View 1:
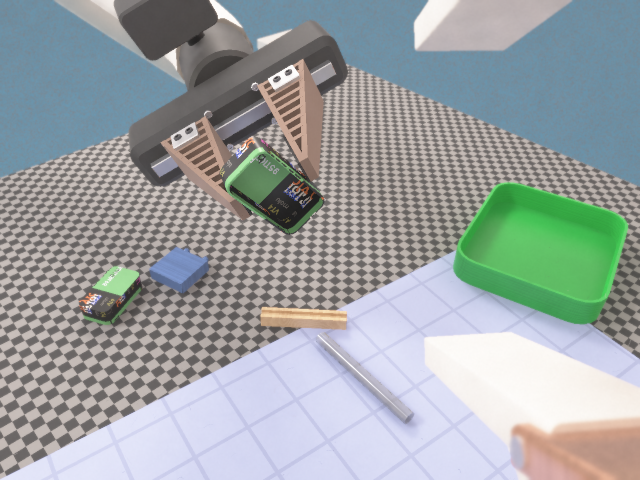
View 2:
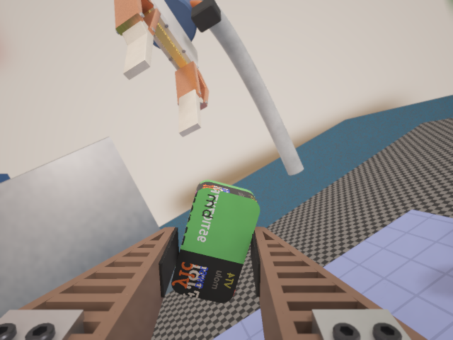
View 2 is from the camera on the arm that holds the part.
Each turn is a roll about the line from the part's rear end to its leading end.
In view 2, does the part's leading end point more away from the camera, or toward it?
Away

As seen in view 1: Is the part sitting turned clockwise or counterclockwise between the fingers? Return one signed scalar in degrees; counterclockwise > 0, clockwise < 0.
16

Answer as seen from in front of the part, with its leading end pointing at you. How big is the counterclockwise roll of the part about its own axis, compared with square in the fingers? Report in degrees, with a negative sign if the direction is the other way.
16
